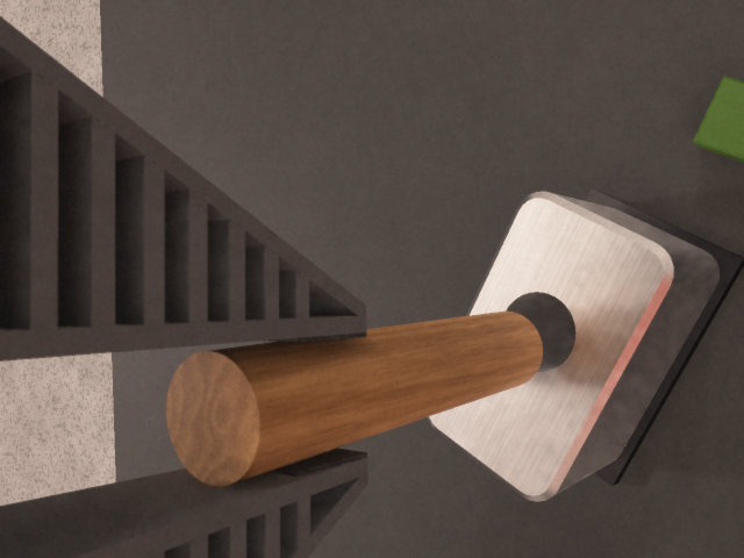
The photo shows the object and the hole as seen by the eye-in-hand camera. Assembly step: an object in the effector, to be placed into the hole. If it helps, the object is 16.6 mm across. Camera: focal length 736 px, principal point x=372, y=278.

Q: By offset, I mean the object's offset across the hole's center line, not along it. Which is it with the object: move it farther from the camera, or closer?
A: Move it closer to the camera, 4 mm.

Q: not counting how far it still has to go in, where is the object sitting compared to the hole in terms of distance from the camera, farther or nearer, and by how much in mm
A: farther, 4 mm

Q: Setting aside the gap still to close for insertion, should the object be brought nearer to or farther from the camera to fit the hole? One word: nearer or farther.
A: nearer

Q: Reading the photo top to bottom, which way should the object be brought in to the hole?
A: Toward the top

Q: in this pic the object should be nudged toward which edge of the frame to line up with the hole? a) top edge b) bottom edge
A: a

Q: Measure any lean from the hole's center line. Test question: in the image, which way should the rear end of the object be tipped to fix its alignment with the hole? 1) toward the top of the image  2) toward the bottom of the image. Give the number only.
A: 1

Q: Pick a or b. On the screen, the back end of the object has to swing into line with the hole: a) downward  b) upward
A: b

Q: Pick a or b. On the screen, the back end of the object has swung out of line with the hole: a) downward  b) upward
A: a
